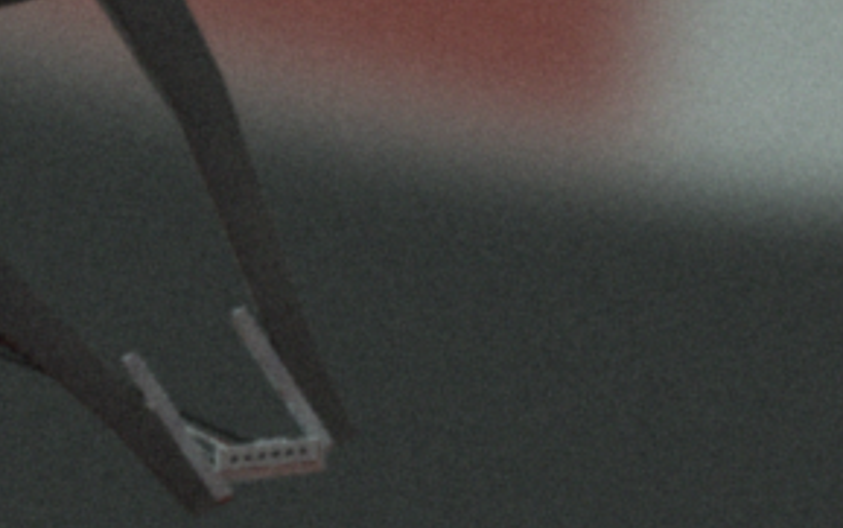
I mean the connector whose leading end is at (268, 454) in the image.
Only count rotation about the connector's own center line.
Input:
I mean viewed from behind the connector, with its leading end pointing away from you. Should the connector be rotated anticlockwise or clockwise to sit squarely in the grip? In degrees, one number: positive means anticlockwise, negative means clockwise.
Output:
-26
